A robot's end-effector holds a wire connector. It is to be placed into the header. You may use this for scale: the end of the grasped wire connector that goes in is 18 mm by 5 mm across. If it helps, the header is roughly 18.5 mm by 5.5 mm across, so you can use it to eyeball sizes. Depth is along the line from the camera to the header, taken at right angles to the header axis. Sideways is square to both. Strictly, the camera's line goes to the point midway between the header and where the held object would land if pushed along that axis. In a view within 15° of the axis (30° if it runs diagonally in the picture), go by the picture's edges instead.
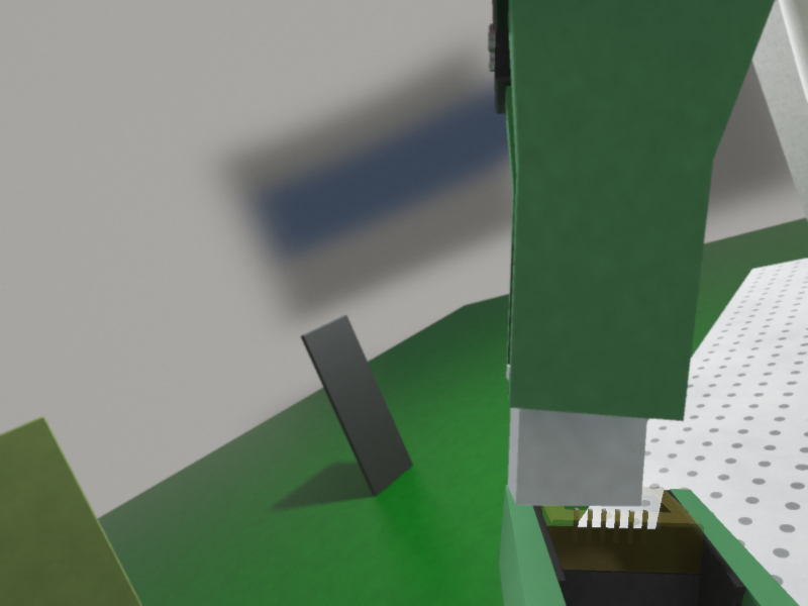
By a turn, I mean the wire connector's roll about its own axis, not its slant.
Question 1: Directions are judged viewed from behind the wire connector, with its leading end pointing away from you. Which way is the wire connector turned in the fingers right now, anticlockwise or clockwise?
Anticlockwise
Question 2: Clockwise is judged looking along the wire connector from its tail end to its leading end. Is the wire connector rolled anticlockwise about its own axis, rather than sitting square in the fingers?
Yes
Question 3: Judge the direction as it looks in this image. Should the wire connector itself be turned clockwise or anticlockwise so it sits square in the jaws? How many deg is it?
Clockwise, 12°
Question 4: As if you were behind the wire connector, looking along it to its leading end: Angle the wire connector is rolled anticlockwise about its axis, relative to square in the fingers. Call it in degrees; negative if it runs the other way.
12
